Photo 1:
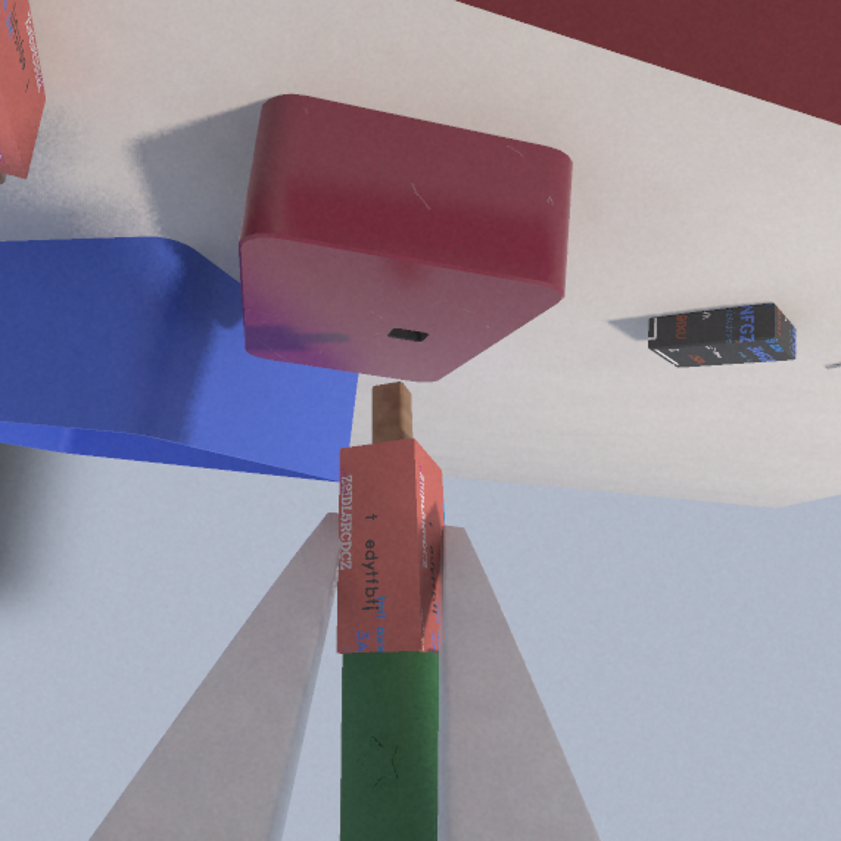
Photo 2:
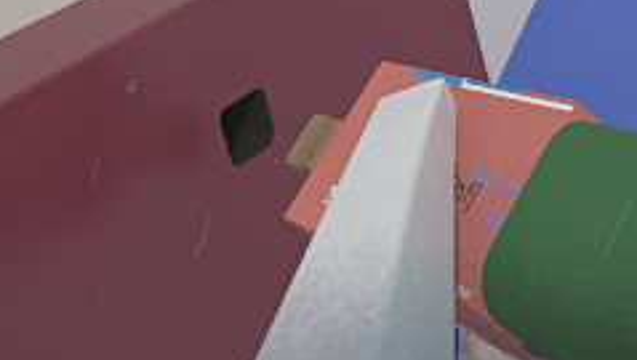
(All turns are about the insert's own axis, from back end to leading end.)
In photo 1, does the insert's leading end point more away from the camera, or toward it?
away
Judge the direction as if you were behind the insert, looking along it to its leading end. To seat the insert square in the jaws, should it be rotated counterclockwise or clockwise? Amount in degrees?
19.7 degrees clockwise
